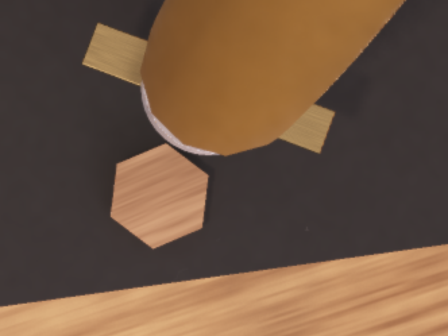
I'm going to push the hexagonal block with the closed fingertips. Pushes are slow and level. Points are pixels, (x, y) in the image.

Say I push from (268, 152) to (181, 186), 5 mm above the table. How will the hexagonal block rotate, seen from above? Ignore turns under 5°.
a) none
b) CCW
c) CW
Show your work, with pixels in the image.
In the image, it goes mostly left.
The center of mass is at (159, 196).
The push's line passes through the center of mass.
Pushing left, through the center of mass, slides it with almost no turn.
Answer: a
